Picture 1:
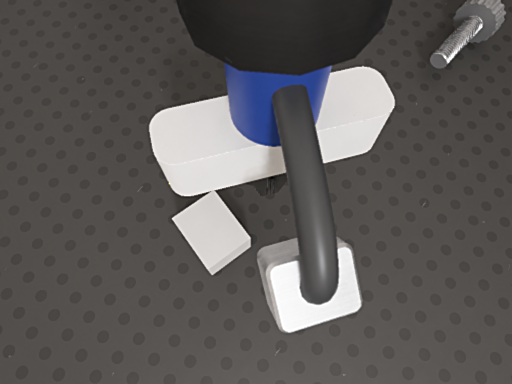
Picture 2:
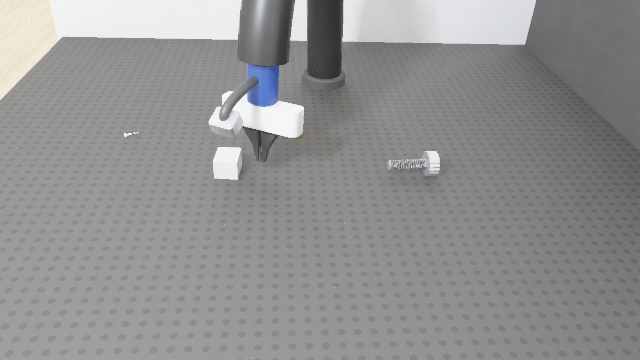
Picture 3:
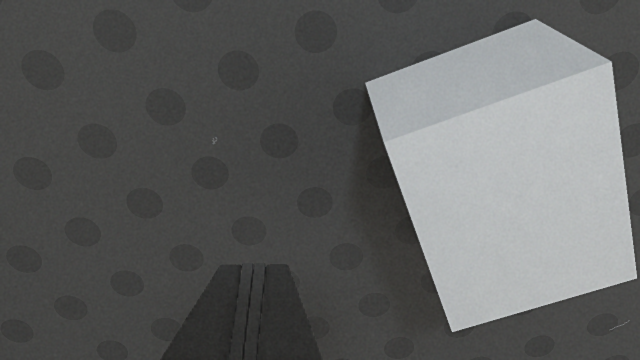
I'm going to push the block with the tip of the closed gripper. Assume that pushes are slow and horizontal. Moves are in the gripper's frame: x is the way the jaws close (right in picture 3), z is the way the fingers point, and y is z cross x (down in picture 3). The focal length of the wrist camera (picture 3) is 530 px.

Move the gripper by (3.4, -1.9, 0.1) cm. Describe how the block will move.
It slides, and turns clockwise by about 15° (seen from above).
